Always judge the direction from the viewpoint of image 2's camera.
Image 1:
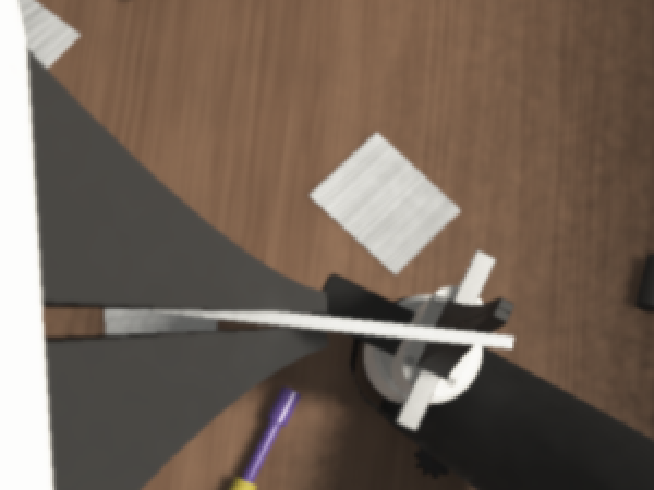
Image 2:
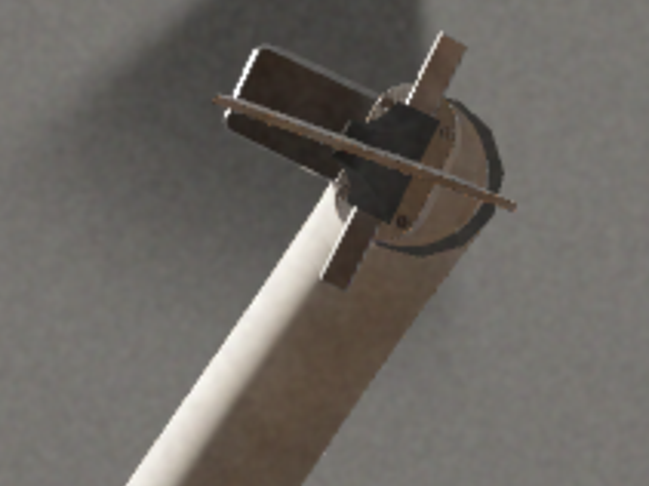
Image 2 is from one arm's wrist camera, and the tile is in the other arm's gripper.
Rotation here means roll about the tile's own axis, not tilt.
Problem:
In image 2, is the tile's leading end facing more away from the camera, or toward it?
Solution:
toward
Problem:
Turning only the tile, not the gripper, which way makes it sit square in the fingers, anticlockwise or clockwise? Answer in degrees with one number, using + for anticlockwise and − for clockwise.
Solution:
-7
